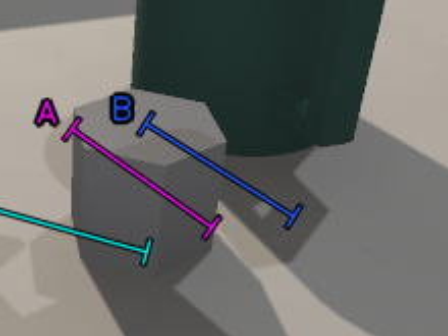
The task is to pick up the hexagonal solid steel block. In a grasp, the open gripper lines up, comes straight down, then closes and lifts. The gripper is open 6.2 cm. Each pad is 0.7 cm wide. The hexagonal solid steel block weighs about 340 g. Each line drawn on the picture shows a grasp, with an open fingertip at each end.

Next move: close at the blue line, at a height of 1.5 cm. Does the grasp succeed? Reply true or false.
false
